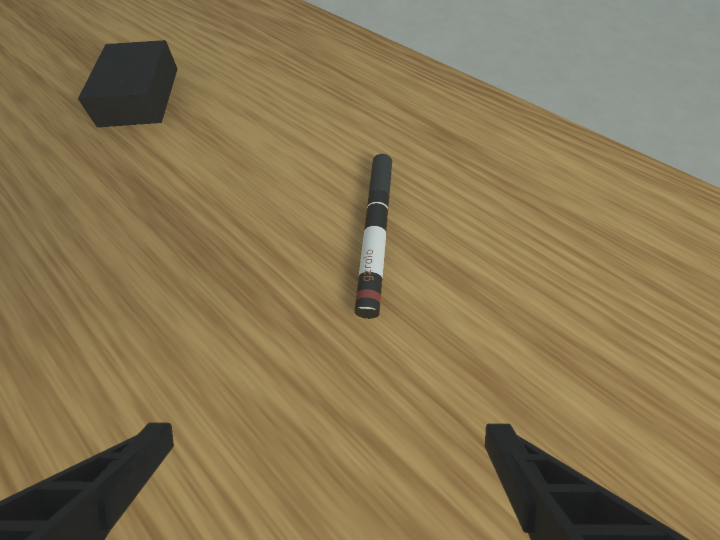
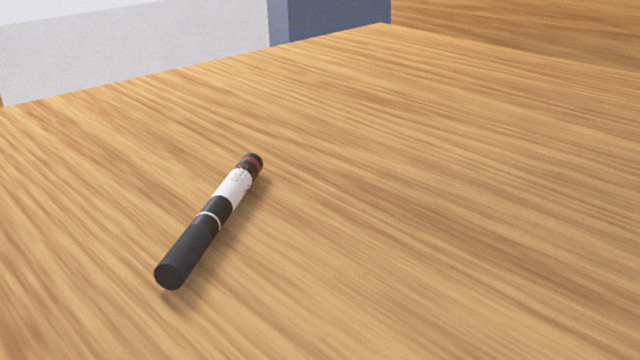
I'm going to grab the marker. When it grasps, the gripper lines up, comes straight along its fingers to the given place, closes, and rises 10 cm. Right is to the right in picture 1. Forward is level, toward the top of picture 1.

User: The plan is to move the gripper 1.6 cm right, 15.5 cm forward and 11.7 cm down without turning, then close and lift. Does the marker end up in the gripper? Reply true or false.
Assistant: true
